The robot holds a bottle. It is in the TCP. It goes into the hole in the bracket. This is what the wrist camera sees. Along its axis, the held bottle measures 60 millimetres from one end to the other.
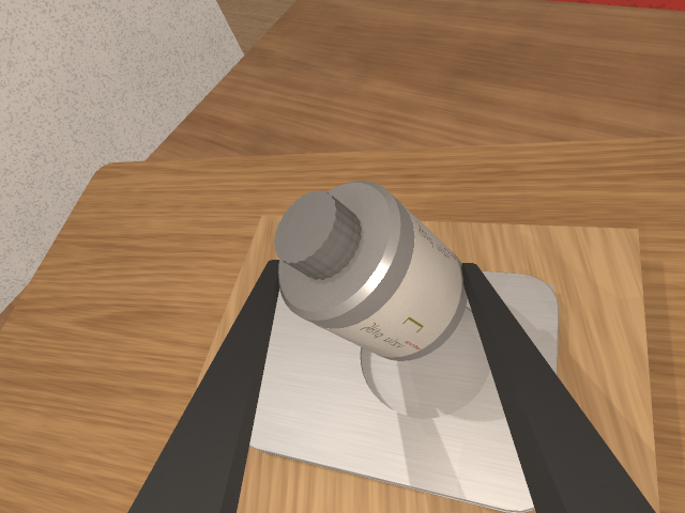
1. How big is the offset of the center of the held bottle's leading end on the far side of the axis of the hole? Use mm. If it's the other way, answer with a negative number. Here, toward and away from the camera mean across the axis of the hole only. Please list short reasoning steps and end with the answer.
Leading end at (411, 300), hole at (423, 351)
Gap along the axis ≈ 37.4 mm
Pushed straight in, it lands at (424, 337)
Its miss has a component of 12.8 px to the far side
Scale that way ≈ 2.19 px/mm
Offset = 12.8 / 2.19 = 5.8 mm
Answer: 5.8
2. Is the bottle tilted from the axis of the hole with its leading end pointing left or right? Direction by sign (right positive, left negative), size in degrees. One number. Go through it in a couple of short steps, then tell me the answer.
Leading end at (411, 300)
50 mm back along its center line: (326, 241)
If it were straight, that would be at (384, 223)
The difference has a component of 61.1 px left
At about 3.42 px/mm, that's 61.1 / 3.42 = 17.9 mm
Its back end leans asin(17.9 / 50) = 21° that way, so its leading end points right
Answer: 21
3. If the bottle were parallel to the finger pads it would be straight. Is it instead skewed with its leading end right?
Yes
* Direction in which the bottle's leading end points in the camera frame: [0.61, 0.42, 0.68]
